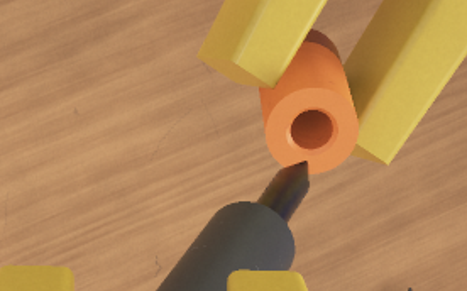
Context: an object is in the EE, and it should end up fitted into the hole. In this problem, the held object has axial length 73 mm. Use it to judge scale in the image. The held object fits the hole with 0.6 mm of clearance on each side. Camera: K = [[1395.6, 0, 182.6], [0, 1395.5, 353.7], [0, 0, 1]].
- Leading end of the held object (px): (305, 163)
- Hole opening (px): (312, 131)
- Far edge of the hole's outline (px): (315, 150)
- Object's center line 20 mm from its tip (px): (264, 223)
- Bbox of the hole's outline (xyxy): [290, 111, 333, 151]
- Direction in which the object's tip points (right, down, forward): [0.33, -0.49, 0.81]
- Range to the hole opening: 19.9 cm
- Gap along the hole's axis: 8.4 mm
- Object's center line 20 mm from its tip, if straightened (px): (319, 232)
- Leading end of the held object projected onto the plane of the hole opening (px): (300, 137)

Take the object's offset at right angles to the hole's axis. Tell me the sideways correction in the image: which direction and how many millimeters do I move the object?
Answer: Right, 1.7 mm

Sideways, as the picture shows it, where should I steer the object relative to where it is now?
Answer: Further right

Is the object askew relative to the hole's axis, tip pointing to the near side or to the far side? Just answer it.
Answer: Far side

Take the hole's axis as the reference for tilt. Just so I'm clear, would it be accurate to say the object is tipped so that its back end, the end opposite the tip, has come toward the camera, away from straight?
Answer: Yes

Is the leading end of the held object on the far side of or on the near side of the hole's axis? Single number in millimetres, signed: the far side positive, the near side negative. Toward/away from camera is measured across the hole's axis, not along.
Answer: +0.5

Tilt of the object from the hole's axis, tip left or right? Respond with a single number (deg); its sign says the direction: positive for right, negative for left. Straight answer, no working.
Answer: +19
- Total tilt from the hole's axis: 20°
